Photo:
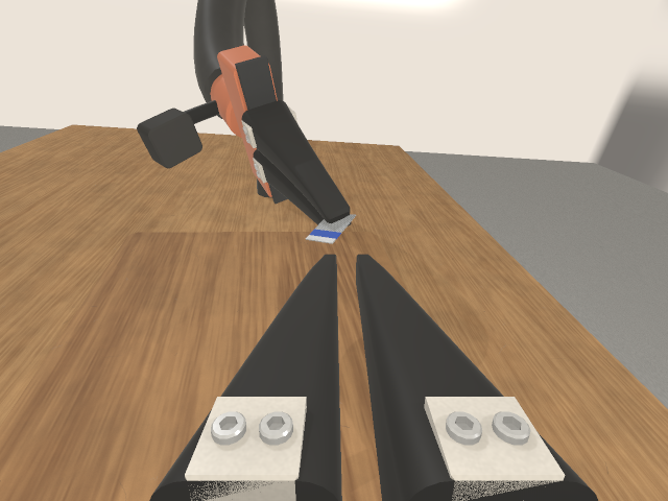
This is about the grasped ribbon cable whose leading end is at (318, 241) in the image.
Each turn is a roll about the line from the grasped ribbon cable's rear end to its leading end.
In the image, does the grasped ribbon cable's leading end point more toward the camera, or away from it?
Toward
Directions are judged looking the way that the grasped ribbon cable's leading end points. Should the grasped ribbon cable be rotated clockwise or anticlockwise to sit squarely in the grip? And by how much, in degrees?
15 degrees anticlockwise
